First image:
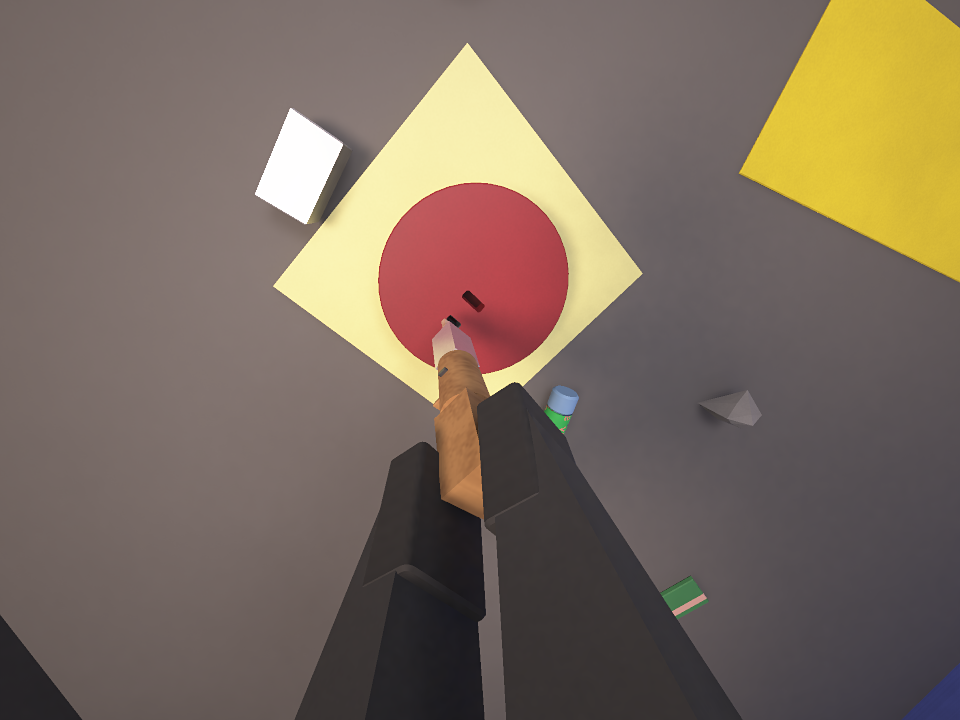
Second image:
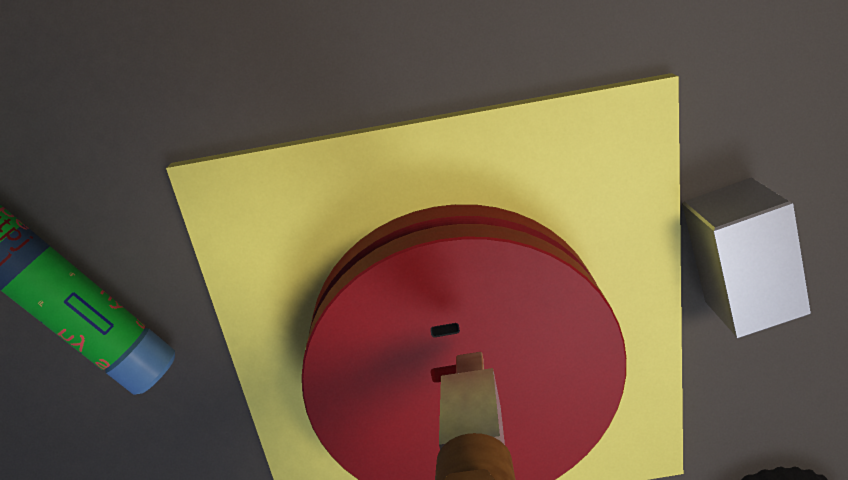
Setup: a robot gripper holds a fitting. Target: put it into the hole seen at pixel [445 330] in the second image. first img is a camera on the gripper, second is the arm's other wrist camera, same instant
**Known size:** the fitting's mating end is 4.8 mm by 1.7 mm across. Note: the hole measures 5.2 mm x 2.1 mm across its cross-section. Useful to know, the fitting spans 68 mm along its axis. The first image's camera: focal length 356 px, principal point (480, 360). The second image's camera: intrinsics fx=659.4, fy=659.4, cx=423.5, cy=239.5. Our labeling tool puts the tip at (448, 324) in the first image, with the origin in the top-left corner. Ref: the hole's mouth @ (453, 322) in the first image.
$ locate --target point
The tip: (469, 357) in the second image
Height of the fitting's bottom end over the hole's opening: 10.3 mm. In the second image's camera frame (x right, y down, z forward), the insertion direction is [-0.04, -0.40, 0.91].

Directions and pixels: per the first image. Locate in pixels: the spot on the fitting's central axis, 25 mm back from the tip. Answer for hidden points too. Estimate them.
(456, 361)
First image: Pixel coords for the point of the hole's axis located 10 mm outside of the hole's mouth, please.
(456, 331)
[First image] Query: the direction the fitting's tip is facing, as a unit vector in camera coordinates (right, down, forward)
[-0.17, -0.49, 0.86]
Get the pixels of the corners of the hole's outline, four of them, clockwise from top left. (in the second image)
(431, 327), (457, 323), (458, 332), (432, 336)
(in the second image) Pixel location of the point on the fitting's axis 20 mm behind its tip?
(472, 426)
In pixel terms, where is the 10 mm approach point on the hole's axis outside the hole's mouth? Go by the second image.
(449, 359)
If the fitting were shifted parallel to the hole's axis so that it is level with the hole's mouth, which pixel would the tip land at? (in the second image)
(463, 327)
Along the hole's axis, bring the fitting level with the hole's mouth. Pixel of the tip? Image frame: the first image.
(446, 315)
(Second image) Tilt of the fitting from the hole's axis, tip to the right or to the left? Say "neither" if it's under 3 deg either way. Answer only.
Right
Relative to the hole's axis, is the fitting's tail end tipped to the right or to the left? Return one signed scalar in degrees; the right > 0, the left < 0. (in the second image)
-5
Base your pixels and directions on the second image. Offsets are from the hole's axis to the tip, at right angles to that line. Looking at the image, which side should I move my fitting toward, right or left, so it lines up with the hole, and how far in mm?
Left, 4 mm
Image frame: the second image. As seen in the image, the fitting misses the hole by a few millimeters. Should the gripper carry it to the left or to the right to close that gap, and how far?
To the left, 4 mm
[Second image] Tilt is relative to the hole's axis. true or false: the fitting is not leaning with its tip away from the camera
false
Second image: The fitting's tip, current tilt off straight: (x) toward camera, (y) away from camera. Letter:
y
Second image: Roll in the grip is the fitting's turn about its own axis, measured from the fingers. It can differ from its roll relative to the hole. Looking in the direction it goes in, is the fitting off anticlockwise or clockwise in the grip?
anticlockwise
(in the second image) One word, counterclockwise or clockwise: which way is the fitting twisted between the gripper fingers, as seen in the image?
counterclockwise
